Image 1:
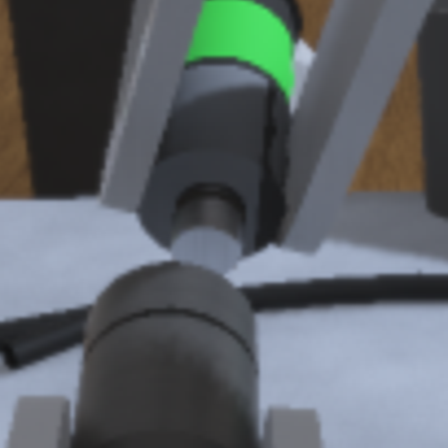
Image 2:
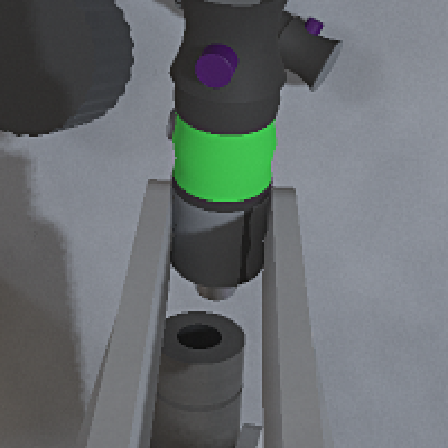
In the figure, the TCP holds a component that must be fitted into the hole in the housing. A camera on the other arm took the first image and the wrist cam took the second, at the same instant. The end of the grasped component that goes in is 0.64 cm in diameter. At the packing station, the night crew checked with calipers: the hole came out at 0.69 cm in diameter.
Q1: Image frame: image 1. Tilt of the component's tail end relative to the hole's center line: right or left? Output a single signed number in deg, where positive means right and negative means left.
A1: 3
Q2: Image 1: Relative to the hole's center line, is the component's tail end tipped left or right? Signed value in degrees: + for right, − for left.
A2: 3
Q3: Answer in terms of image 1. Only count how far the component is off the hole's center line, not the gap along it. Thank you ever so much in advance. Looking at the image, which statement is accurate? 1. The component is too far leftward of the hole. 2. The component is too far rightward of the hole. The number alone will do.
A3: 2
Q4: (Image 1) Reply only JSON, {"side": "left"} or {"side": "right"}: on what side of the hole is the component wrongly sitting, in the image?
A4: {"side": "right"}
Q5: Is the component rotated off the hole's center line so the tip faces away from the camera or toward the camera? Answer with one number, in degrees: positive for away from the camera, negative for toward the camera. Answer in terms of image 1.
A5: 13
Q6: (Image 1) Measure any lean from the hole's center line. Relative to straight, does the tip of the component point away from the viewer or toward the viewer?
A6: away
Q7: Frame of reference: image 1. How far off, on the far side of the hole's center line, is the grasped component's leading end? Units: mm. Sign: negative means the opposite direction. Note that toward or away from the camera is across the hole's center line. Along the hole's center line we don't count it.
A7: -2.1
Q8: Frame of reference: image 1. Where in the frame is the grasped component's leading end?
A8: (205, 253)
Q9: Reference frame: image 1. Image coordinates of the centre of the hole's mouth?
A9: (171, 335)
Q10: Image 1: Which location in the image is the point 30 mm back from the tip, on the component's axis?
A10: (227, 55)
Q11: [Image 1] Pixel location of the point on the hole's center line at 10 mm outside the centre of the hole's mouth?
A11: (175, 274)
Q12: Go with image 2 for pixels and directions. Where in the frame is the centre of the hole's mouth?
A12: (199, 336)
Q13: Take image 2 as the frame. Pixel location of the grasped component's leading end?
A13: (215, 286)
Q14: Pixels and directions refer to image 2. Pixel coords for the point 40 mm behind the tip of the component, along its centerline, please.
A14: (230, 44)
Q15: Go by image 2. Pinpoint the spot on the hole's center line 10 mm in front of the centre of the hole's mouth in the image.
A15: (202, 278)
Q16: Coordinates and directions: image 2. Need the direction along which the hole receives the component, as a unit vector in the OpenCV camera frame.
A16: [-0.05, 0.96, 0.26]
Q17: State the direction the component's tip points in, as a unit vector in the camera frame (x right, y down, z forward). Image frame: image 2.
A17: [-0.05, 0.88, 0.48]
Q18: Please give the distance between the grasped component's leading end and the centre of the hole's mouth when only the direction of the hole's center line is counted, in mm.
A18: 10.3 mm
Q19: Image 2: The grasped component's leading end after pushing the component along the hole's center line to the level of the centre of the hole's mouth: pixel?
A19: (212, 347)
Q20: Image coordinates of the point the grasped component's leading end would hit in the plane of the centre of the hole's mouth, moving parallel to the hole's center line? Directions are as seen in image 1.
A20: (204, 315)
